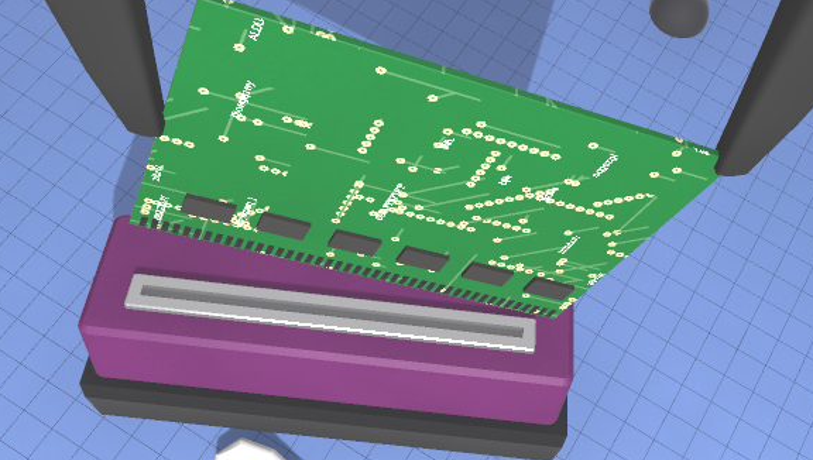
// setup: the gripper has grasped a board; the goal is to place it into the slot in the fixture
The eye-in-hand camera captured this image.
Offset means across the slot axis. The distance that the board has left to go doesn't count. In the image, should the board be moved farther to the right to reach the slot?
No

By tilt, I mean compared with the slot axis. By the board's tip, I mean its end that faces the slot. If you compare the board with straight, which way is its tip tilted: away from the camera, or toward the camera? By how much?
Away from the camera, 5.7 degrees

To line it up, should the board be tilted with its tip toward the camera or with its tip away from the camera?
Tilt it 5.7° with its tip toward the camera.

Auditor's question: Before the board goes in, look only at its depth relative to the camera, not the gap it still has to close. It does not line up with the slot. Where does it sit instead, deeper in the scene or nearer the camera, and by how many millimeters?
Nearer the camera, 13 mm

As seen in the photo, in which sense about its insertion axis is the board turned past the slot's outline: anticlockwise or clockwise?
anticlockwise

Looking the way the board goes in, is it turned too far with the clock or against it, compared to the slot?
Against it

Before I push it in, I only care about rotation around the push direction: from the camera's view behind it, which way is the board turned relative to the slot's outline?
Counterclockwise

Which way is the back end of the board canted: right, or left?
It's canted right.
